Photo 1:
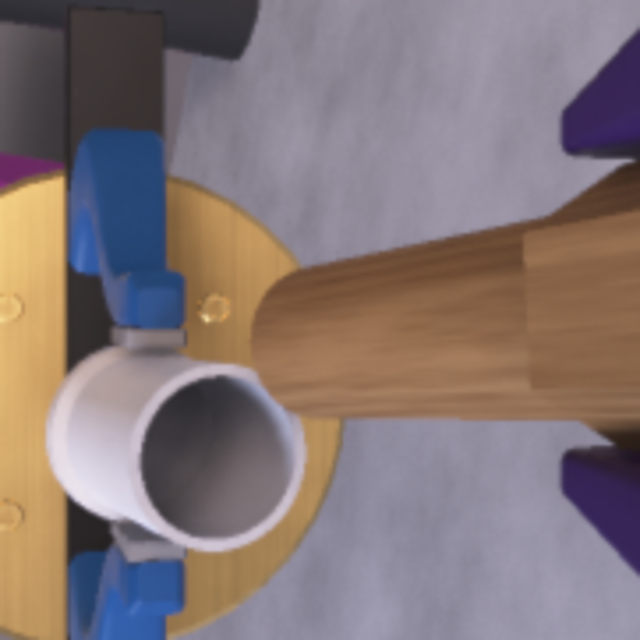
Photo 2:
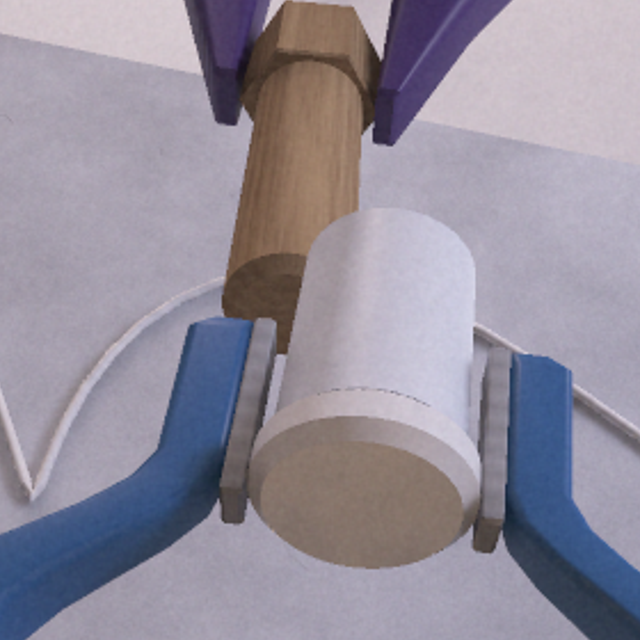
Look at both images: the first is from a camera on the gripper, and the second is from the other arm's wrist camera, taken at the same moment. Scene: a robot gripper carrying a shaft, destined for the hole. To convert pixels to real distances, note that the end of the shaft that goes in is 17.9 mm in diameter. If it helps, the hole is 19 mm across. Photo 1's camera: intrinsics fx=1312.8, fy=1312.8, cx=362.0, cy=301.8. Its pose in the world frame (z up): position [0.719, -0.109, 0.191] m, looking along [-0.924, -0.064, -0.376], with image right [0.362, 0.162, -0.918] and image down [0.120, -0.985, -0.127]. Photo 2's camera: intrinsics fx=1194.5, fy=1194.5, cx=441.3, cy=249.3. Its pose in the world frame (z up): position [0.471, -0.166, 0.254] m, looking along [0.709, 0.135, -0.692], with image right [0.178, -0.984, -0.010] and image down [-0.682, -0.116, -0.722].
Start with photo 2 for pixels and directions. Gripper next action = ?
Swing the shaft's tail end 4 degrees to the right and 4 degrees nearer to the camera, pivoting on its tip. Shift the shaft 12 mm to the right and 12 mm nearer to the camera. Then push it straight in.
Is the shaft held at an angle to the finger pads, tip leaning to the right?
Yes
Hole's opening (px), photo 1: [219, 457]
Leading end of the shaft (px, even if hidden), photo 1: [311, 343]
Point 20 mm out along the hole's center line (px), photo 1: [286, 478]
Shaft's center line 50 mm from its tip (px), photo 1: [583, 315]
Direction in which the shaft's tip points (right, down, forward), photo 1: [-0.50, 0.07, 0.86]
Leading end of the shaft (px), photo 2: [287, 315]
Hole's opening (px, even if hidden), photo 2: [391, 274]
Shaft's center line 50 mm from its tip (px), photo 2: [308, 123]
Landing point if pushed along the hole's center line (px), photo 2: [285, 323]
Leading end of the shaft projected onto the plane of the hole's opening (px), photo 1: [306, 343]
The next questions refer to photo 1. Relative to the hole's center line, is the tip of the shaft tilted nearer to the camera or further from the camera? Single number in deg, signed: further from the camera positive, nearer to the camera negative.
-3
